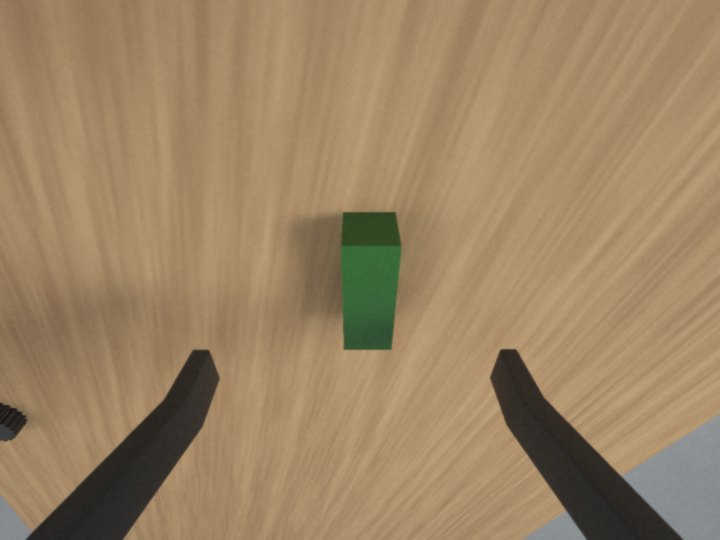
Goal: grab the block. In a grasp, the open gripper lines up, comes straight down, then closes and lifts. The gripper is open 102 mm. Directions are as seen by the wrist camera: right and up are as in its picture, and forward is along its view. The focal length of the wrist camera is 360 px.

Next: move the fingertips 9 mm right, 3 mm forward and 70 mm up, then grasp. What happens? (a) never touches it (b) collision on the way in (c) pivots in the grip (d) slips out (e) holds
a

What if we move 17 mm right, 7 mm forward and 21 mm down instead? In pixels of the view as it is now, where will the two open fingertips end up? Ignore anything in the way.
(266, 414) and (532, 413)

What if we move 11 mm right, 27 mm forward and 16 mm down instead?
(265, 384) and (496, 383)

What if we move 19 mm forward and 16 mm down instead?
(233, 391) and (477, 390)

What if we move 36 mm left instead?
(116, 365) and (397, 364)

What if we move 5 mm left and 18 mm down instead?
(202, 414) and (482, 412)

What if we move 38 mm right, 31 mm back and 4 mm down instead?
(308, 408) and (671, 407)
